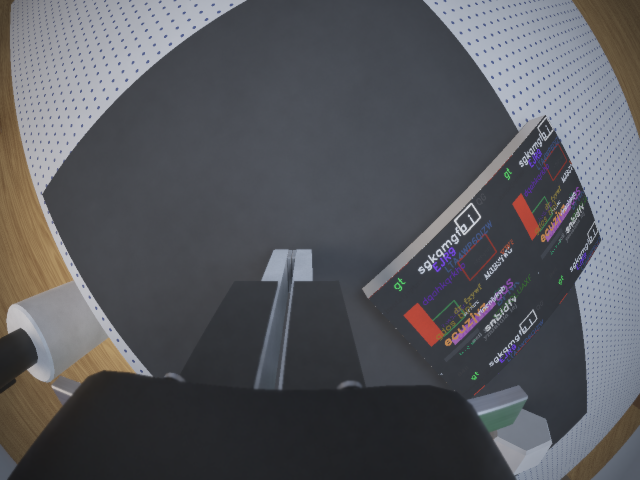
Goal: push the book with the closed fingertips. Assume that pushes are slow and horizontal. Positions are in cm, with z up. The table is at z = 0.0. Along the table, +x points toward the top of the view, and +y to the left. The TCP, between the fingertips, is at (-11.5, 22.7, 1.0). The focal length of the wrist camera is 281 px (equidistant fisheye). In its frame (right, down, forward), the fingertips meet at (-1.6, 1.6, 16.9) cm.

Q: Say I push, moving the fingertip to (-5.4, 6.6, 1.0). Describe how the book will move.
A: It slides, and turns clockwise by about 10° (seen from above).

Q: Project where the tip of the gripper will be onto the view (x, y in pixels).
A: (517, 178)

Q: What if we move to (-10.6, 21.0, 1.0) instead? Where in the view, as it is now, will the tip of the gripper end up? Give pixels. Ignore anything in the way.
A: (322, 251)
